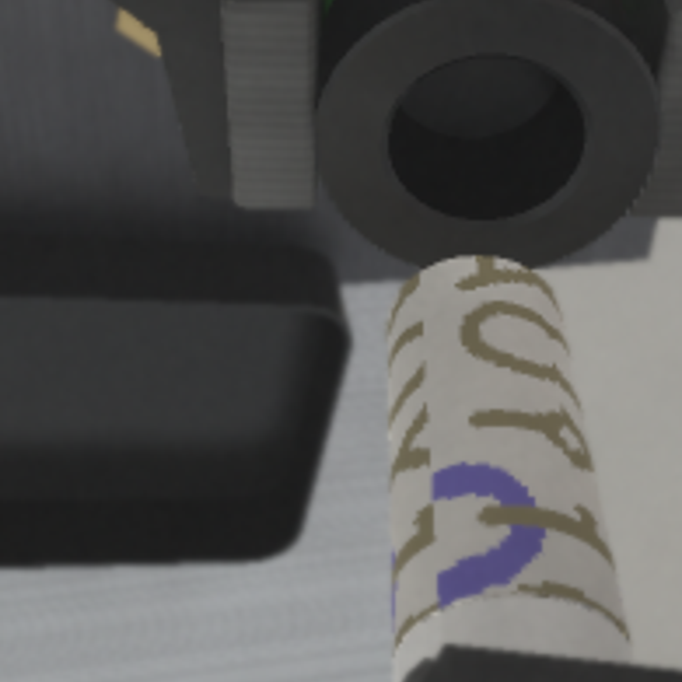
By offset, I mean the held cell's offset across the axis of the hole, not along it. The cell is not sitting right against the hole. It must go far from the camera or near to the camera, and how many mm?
Near to the camera, by 4.3 mm.
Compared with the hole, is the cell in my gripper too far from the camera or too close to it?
It's too far from the camera.
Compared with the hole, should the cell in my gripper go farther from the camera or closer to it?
It should go closer to the camera.
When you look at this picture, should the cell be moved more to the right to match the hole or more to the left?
right
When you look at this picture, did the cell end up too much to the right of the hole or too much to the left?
left
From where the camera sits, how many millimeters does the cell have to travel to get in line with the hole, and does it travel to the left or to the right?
2.3 mm, to the right
